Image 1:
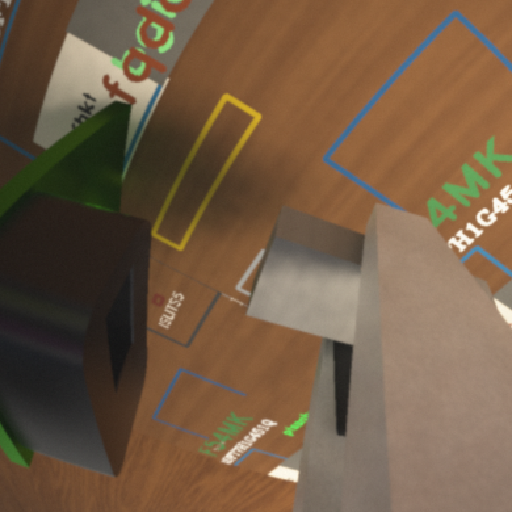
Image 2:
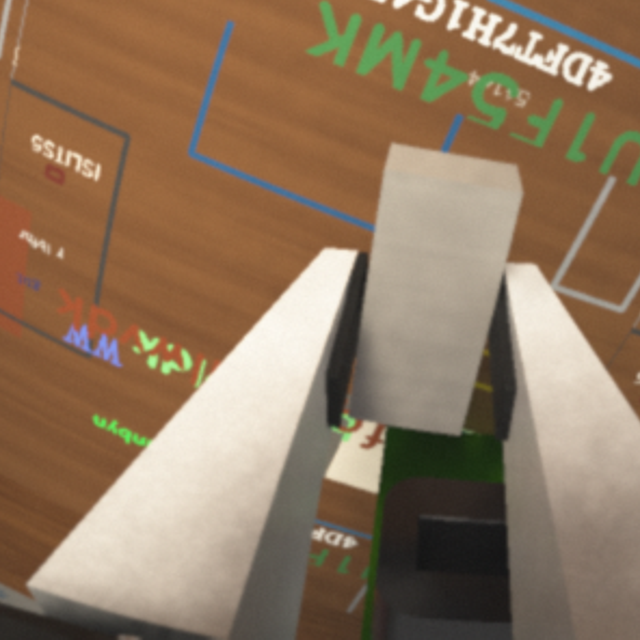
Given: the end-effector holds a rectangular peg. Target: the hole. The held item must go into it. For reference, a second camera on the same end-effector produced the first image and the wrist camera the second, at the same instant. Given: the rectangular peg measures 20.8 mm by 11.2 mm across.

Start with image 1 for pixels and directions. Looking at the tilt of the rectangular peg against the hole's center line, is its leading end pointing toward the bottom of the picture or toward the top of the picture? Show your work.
Leading end at (263, 260)
20 mm back along its center line: (353, 289)
If it were straight, that would be at (355, 286)
The difference has a component of 3.7 px toward the bottom of the picture
At about 4.7 px/mm, that's 3.7 / 4.7 = 0.8 mm
Its tail end leans asin(0.8 / 20) = 2° that way, so its leading end points toward the top of the picture
So: up
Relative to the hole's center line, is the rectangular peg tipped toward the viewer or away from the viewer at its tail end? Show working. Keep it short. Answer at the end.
If it were straight, the rectangular peg would be seen about 92° from end-on
It's seen about 94° from end-on
Its tail end leans 94 - 92 = 2° away from the viewer, so its leading end points toward the viewer
So: away
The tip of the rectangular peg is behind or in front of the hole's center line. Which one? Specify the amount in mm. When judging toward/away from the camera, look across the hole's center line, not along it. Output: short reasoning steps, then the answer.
Image 1: leading end at (263, 260), hole at (122, 332)
Image 2: leading end at (406, 407), hole at (477, 546)
Let g be the gap along the axis, d the offset away from image 1's camera, and s the offset downward in image 1
s ≈ -21.3 mm
In image 1 it looks 23.3 mm out along the axis: 0.97 g + 0.25 d + 0.03 s = 23.3
In image 2 it looks -19.5 mm across the axis (right is positive): 0.54 d + 0.84 s = -19.5
Solving: g = 25.4 mm, d = -3.0 mm
So: 3.0 mm in front
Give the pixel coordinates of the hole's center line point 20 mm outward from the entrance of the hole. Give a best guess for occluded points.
(212, 356)
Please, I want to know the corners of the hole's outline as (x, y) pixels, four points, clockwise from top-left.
(132, 267), (133, 343), (116, 391), (106, 317)
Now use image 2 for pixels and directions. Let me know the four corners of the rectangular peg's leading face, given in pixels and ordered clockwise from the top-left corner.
(355, 380), (460, 396), (460, 435), (347, 418)
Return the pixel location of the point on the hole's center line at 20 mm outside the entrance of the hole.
(493, 484)
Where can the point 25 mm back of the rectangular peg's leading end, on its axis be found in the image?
(427, 302)
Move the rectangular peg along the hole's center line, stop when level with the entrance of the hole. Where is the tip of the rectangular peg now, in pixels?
(395, 492)
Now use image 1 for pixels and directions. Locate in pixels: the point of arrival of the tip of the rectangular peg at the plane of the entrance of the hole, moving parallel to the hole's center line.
(144, 227)
